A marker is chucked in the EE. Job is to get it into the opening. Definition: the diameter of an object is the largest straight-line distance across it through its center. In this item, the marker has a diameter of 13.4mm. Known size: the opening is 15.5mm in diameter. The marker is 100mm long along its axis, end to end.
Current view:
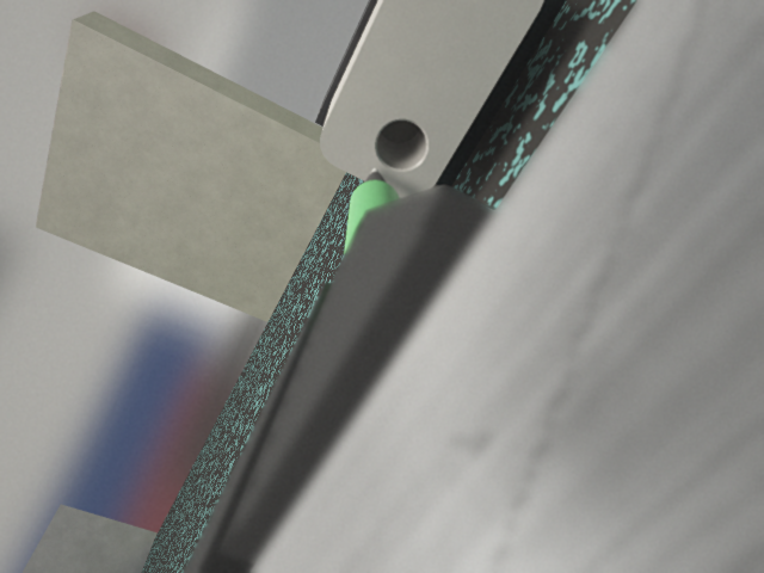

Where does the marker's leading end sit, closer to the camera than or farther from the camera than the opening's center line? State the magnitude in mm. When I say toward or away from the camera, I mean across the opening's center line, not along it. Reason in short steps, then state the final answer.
Leading end at x=375, y=170, opening at x=401, y=145
Gap along the axis ≈ 1.3 mm
Pushed straight in, it lands at x=375, y=168
Its miss has a component of 21.9 px farther from the camera
Scale that way ≈ 3.09 px/mm
Offset = 21.9 / 3.09 = 7.1 mm
Final answer: farther, 7.1 mm

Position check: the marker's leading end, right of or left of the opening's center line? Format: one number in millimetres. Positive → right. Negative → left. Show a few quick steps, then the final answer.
Leading end at x=375, y=170, opening at x=401, y=145
Gap along the axis ≈ 1.3 mm
Pushed straight in, it lands at x=375, y=168
Its miss has a component of 27.1 px left
Scale that way ≈ 3.18 px/mm
Offset = 27.1 / 3.18 = 8.5 mm
Final answer: -8.5

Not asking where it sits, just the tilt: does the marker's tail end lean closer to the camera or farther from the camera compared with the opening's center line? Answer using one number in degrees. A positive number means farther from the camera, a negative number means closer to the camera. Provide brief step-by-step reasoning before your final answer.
If it were straight, the marker would be seen about 19° from end-on
It's seen about 17° from end-on
Its tail end leans 19 - 17 = 2° closer to the camera, so its leading end points farther from the camera
Final answer: -2
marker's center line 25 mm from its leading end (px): x=375, y=197
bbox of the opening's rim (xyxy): [376, 120, 426, 169]
